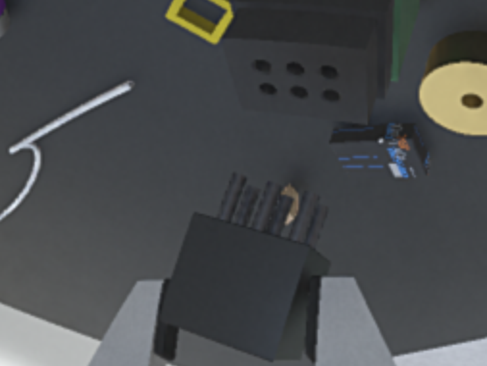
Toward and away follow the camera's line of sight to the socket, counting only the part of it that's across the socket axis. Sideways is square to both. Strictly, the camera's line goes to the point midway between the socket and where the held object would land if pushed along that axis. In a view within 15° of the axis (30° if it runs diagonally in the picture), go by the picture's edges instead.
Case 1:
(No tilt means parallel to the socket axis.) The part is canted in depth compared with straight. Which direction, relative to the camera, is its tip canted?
Toward the camera
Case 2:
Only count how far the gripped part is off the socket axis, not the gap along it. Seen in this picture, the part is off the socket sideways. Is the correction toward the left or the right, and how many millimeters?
Toward the left, 5.3 mm
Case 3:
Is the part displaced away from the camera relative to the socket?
No
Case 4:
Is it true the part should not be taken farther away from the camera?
No
